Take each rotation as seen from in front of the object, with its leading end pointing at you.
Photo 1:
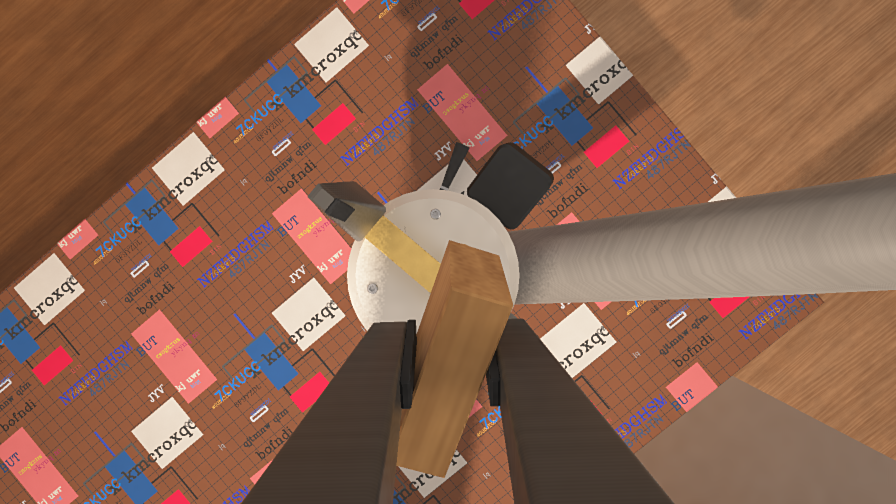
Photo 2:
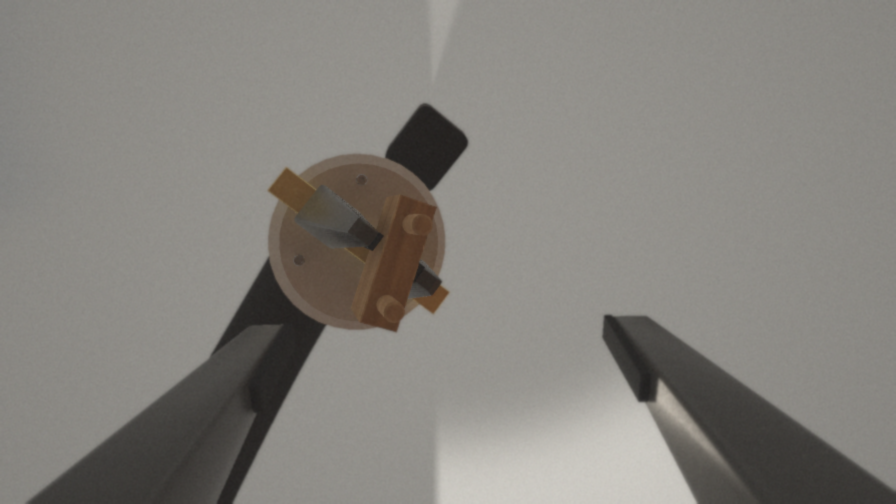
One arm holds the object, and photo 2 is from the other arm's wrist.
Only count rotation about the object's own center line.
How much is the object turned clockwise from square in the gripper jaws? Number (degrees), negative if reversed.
-20

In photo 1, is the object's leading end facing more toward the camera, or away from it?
away

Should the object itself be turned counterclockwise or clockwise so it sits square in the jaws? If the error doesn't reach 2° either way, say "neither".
clockwise
